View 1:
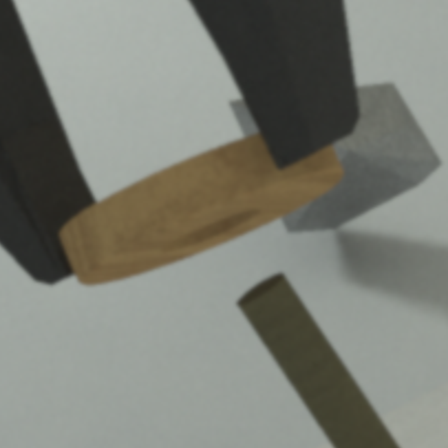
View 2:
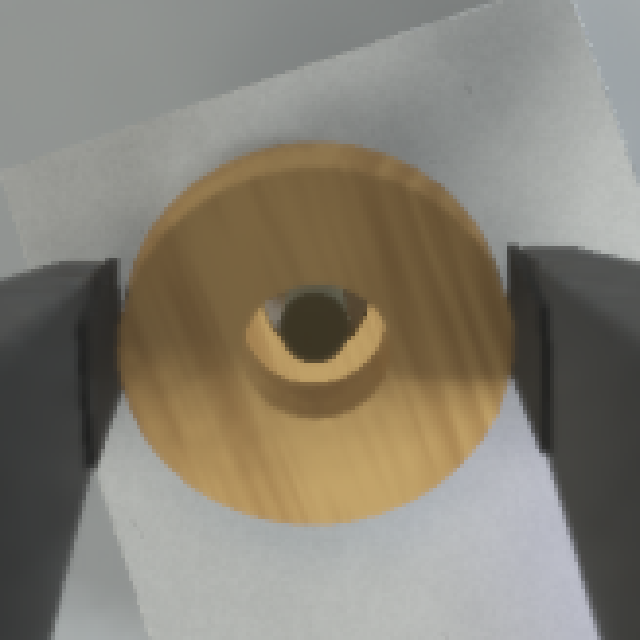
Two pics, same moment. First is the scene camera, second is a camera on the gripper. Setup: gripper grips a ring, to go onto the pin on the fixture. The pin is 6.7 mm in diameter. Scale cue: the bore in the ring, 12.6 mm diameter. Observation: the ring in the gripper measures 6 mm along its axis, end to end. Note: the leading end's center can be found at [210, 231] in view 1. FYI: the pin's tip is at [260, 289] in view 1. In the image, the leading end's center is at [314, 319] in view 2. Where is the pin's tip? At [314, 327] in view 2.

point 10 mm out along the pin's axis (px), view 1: [214, 221]
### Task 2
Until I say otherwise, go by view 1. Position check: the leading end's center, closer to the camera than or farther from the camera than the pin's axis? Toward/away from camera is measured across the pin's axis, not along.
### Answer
closer
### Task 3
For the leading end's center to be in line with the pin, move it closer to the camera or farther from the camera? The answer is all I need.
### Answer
farther
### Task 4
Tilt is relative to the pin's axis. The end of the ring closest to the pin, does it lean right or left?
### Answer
It leans left.
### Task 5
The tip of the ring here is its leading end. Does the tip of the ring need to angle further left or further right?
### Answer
Further right
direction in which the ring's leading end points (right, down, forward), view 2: [-0.03, -0.28, 0.96]
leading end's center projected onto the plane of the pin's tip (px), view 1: [254, 295]
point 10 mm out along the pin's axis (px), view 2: [314, 338]
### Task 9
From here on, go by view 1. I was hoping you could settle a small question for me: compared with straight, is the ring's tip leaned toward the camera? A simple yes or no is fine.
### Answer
Yes
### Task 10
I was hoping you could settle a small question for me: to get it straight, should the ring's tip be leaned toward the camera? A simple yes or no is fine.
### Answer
No
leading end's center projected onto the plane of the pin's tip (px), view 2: [314, 310]
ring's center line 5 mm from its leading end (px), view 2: [316, 345]
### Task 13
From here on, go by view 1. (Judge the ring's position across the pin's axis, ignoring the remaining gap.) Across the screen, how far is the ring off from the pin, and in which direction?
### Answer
1.0 mm to the left
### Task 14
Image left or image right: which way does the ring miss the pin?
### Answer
Image left
